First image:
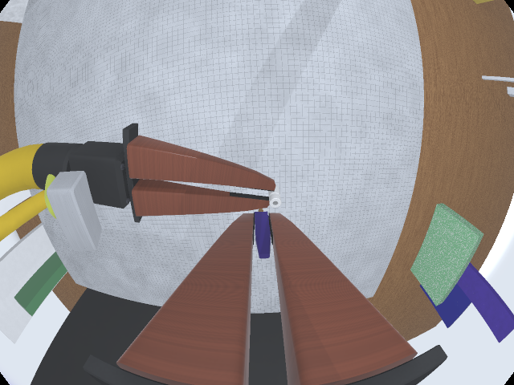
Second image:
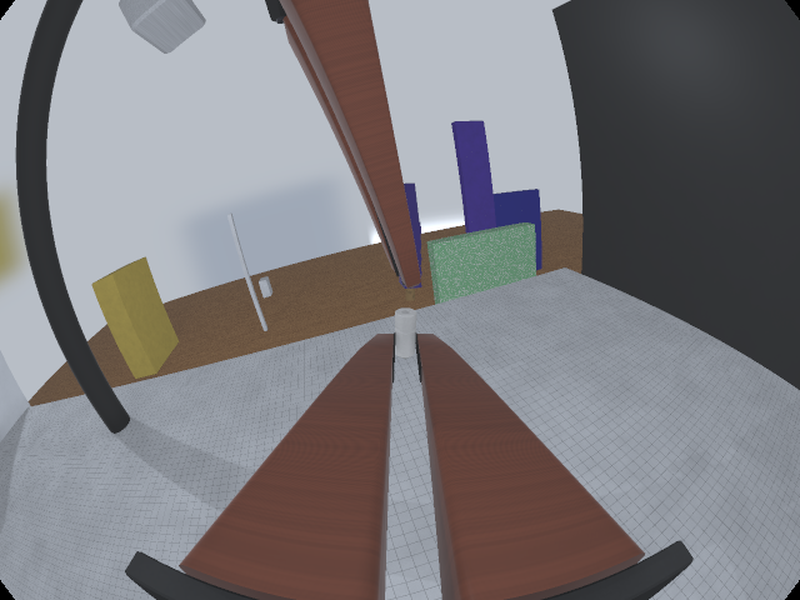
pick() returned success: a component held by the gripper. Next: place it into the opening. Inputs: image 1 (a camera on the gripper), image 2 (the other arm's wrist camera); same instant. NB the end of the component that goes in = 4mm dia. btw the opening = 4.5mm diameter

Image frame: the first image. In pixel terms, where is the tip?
x=260, y=210

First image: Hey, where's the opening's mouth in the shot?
x=275, y=203

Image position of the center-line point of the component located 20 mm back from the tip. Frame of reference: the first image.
x=262, y=226

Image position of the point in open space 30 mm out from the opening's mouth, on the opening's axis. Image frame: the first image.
x=278, y=227

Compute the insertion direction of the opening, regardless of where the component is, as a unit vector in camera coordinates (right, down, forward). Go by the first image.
[0.00, -0.56, 0.83]

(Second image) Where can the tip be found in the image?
x=410, y=299

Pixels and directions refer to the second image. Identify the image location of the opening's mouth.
x=406, y=311

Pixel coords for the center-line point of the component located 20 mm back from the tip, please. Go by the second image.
x=409, y=252

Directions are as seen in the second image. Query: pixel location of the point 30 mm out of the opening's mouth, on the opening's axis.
x=408, y=249

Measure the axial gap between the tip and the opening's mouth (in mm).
11

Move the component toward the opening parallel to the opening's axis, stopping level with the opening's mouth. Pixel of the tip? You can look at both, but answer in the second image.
x=409, y=323

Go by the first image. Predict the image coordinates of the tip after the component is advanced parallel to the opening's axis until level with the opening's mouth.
x=260, y=201

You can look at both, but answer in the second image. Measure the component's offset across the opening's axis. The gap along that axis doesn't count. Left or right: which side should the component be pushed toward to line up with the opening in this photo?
left

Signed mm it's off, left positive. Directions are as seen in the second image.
-2 mm

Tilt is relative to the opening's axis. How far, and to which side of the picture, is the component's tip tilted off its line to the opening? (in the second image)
3° to the right

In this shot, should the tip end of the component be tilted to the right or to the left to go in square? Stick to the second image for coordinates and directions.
It should be tilted to the left.

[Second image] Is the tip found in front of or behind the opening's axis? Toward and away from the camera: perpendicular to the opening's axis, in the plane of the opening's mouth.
In front

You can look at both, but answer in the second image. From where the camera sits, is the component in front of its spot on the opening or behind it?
in front
